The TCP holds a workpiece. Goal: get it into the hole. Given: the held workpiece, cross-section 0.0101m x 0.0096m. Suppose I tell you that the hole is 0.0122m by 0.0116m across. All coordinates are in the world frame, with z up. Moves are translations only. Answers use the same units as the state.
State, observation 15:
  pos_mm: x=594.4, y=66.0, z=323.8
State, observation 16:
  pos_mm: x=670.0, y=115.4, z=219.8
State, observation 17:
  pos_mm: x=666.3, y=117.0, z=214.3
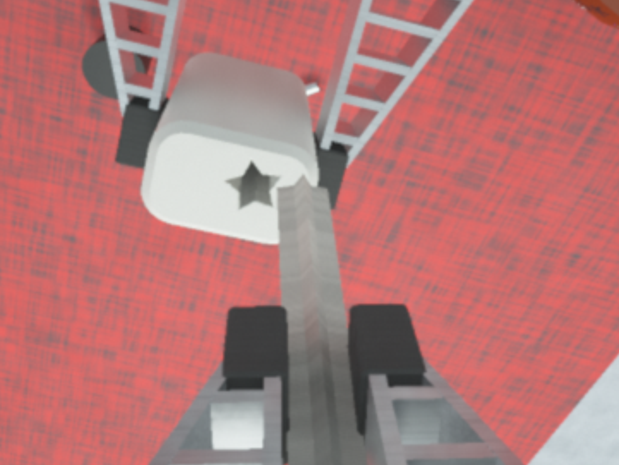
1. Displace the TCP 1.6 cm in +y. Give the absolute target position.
x=666.3, y=133.0, z=214.3
